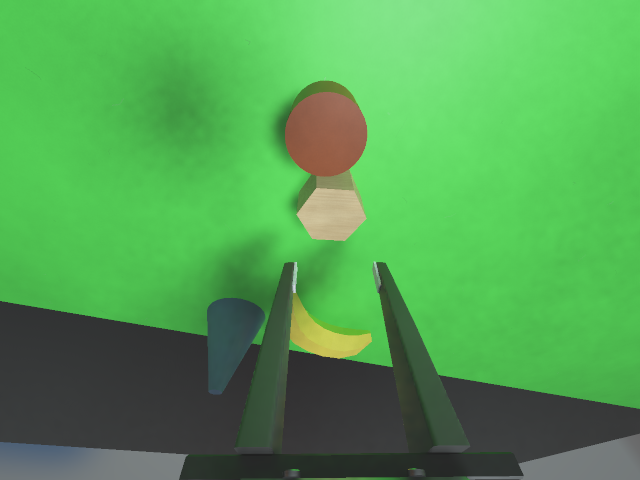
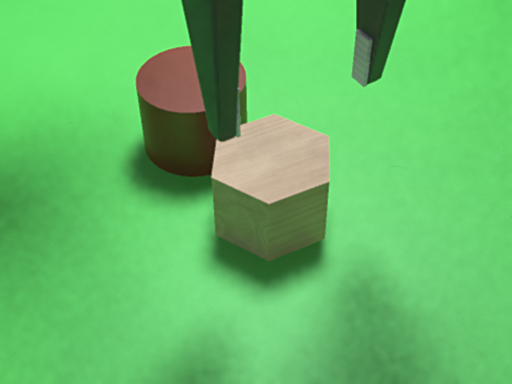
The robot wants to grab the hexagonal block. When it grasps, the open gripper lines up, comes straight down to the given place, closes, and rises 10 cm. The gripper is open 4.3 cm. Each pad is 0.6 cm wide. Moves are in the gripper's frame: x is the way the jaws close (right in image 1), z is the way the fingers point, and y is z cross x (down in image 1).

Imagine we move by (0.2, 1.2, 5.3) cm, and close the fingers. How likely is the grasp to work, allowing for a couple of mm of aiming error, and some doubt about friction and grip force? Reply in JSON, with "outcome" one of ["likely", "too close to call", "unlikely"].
{"outcome": "too close to call"}

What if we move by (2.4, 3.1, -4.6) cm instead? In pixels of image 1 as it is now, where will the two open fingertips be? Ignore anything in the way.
(341, 372) and (425, 371)

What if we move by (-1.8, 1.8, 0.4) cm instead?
(270, 281) and (339, 281)

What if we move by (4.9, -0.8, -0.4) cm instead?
(386, 259) and (465, 259)

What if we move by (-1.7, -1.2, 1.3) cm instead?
(267, 235) and (341, 235)

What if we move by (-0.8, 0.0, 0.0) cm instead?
(284, 265) and (359, 265)

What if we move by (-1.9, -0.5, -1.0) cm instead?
(258, 272) and (340, 272)

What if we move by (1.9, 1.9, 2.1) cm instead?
(328, 262) and (390, 262)

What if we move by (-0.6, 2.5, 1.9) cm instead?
(291, 271) and (353, 271)
